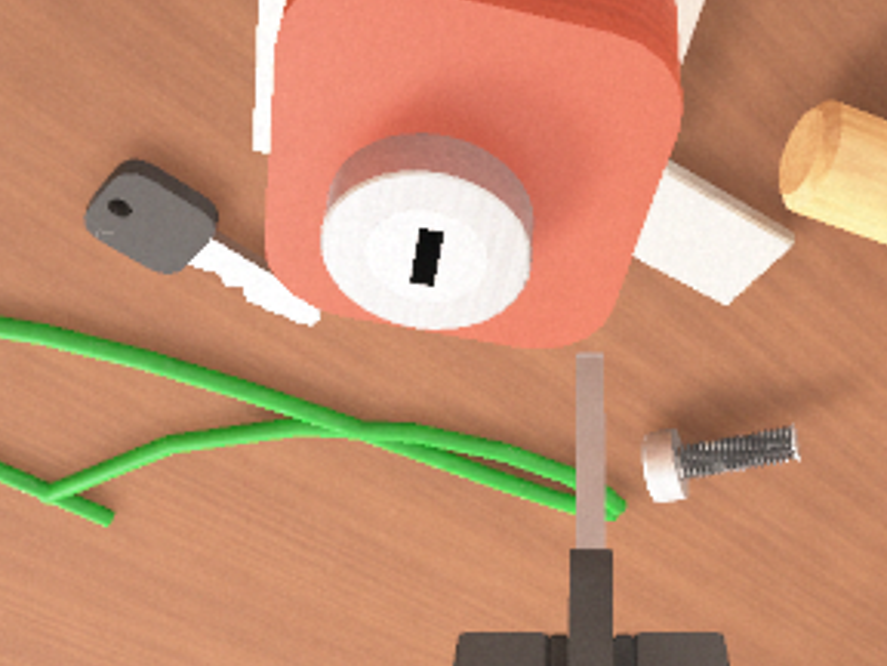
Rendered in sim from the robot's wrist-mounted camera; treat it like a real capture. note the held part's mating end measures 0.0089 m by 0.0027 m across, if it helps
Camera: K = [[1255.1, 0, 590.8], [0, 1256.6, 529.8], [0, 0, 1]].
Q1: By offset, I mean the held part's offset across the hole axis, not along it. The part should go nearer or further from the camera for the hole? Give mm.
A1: Further, 13.6 mm.
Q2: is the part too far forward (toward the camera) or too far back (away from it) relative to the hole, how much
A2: too far forward, 13.6 mm
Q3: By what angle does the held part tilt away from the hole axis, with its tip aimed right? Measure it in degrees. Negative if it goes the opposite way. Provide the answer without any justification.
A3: -1
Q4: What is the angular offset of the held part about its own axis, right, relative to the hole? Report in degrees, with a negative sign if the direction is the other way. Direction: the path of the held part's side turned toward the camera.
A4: -14
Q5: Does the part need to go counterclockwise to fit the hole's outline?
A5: No
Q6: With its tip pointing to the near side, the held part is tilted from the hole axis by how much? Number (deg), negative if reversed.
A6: 6
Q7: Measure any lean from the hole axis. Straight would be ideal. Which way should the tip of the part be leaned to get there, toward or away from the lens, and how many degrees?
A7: Away from the lens, 6°
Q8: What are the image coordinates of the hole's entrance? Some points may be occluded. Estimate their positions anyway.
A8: x=426, y=257
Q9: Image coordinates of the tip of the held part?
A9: x=590, y=360
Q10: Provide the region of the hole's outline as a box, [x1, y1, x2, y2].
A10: [409, 227, 445, 286]
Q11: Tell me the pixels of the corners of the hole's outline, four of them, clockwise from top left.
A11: x=419, y=227, x=445, y=231, x=433, y=286, x=409, y=282
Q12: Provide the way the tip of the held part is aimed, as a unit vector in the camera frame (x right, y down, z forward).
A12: [0.00, -0.87, 0.49]
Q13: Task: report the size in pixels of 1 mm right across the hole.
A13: 8.2
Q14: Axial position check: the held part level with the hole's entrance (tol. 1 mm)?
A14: no
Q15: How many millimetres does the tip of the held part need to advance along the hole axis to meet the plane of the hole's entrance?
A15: 27.4 mm
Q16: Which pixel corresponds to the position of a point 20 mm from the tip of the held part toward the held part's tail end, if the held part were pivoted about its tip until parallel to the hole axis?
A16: x=588, y=520
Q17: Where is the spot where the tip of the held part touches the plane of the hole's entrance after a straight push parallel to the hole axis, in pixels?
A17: x=591, y=183
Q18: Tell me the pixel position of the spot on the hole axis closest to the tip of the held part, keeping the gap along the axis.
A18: x=406, y=431
